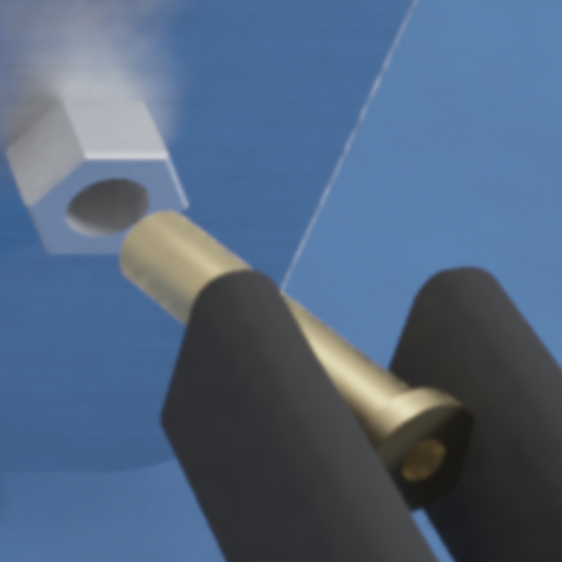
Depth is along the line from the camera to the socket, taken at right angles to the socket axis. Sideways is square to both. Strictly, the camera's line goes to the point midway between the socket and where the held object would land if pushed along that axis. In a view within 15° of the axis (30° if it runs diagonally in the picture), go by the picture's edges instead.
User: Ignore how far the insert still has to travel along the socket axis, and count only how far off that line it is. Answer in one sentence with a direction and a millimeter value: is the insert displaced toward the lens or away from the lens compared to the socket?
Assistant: It is displaced 4 mm toward the lens.
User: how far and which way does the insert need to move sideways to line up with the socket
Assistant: 2 mm left
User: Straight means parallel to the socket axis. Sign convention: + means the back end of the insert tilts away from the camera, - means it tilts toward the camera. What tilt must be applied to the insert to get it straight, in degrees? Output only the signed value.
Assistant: +6
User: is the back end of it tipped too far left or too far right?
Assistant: right
